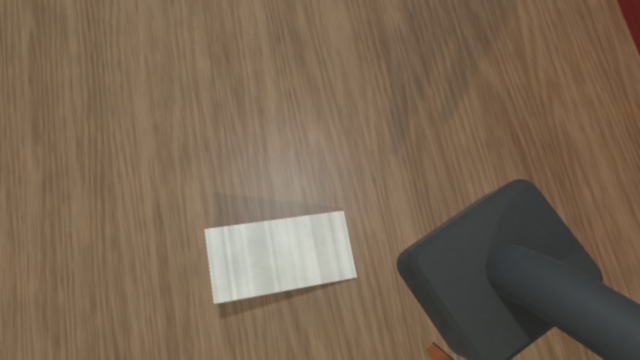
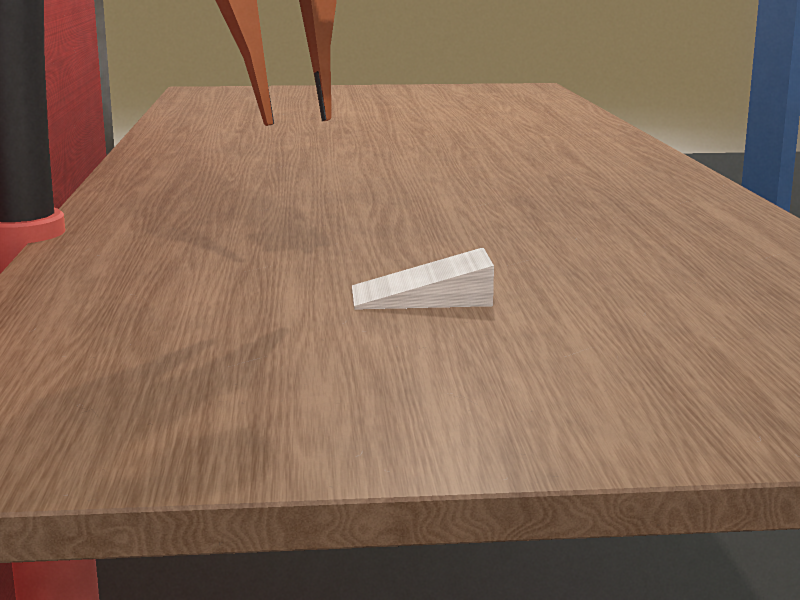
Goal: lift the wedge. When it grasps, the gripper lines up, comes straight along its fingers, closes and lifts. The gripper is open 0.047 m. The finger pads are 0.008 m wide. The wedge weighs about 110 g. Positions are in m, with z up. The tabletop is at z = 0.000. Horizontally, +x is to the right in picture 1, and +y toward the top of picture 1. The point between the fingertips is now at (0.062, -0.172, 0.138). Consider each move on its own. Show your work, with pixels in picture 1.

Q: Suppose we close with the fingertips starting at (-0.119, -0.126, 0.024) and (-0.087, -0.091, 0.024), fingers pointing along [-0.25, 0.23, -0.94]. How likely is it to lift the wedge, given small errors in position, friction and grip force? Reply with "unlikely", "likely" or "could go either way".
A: Open fingertips: (194, 253) and (235, 211)
Their height above the table: 0.024 m
Way in: clear.
The fingers overlap it by 0.012 m from their tips.
They meet a corner or a slope.
That's too steep for friction to hold.
Answer: unlikely

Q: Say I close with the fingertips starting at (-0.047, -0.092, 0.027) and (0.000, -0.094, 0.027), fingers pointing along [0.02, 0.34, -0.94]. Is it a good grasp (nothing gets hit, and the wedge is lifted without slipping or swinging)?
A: Open fingertips: (284, 211) and (341, 214)
Their height above the table: 0.027 m
Way in: clear.
Between the pads: nothing. They close 0.018 m short of it.
Answer: No
